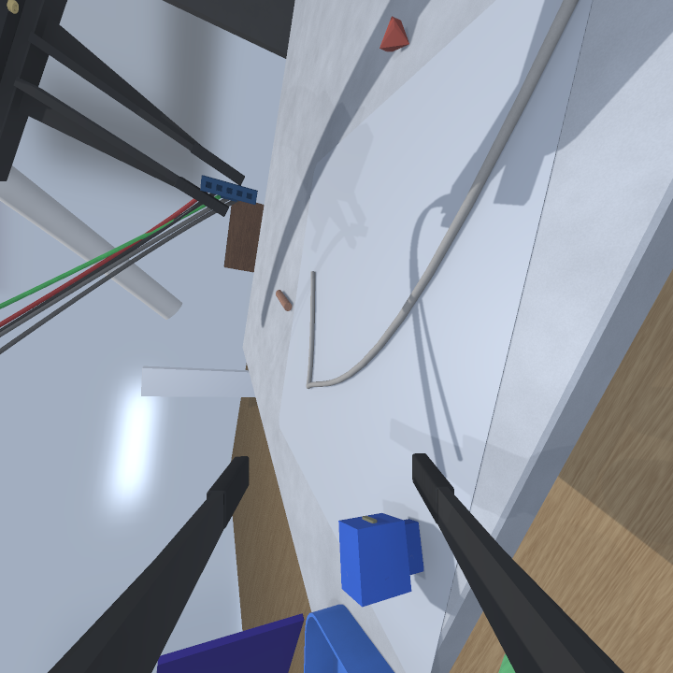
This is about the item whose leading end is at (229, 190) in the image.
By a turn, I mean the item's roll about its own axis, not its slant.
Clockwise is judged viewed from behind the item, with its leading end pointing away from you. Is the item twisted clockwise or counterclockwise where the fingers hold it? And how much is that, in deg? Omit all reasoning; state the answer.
clockwise, 19°
